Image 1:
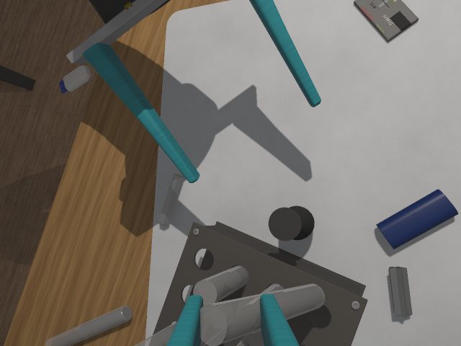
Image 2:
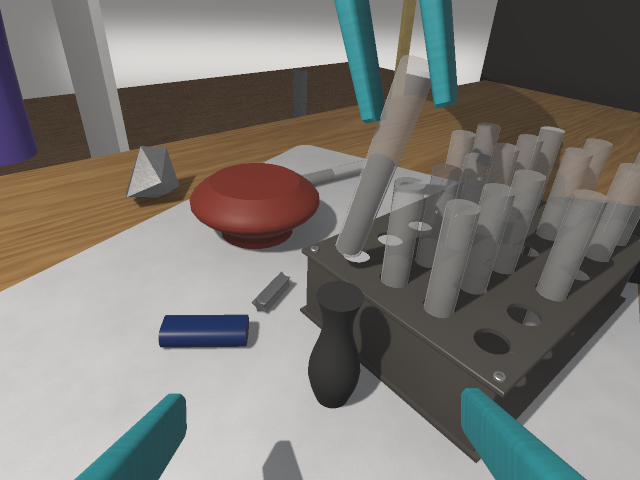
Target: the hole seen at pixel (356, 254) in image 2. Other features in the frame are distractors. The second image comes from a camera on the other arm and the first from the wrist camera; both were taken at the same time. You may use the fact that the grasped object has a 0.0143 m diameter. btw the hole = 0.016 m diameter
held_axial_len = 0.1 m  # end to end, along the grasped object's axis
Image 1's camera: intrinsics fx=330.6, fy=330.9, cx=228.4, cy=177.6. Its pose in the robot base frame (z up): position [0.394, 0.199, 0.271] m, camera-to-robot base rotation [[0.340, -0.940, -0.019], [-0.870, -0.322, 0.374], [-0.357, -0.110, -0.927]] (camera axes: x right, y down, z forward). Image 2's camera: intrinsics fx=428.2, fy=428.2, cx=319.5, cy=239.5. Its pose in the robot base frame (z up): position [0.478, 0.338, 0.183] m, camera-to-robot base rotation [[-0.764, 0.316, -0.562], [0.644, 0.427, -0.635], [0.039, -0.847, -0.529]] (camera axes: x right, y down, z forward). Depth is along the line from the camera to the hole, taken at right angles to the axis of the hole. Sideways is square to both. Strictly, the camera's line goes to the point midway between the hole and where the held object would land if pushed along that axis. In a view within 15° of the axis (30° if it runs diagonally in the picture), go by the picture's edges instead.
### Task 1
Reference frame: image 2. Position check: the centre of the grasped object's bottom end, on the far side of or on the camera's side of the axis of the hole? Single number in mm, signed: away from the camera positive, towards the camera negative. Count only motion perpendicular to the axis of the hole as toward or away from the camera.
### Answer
-13.9
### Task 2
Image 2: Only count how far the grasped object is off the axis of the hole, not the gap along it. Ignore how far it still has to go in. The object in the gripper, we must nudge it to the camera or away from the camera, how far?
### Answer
Away from the camera, 13.9 mm.
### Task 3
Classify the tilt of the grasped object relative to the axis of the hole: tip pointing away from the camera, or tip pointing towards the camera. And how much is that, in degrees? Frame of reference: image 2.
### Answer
10° away
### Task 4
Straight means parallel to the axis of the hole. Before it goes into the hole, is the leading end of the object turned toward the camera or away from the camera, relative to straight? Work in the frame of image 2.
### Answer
away
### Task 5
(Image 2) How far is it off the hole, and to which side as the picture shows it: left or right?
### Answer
4.9 mm to the left
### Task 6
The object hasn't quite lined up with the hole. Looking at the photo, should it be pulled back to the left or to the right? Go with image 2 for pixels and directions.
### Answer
It should be pulled back to the right.
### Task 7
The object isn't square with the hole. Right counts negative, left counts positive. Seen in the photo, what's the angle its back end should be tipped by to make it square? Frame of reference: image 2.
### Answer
12°
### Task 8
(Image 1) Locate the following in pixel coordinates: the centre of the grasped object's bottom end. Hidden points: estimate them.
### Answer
[314, 296]
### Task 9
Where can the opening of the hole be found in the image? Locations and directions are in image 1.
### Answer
[318, 316]
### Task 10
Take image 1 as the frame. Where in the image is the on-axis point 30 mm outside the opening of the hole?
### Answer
[312, 331]
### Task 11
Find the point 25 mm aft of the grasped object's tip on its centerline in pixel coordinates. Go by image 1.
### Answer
[296, 300]
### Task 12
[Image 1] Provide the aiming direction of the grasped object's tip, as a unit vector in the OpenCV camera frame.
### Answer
[0.58, 0.18, 0.79]
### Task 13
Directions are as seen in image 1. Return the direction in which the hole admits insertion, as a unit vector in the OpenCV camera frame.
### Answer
[0.36, 0.11, 0.93]
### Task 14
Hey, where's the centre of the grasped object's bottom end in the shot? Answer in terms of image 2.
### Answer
[348, 248]
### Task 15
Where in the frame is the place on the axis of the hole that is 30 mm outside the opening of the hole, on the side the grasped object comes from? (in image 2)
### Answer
[361, 207]
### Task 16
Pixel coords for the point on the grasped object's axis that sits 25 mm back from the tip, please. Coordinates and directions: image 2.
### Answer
[361, 213]
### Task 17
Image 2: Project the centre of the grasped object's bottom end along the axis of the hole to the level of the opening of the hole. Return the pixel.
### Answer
[346, 267]
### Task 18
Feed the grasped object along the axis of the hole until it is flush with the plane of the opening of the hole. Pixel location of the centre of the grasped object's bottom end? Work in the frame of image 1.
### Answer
[316, 291]
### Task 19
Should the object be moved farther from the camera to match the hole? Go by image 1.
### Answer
Yes
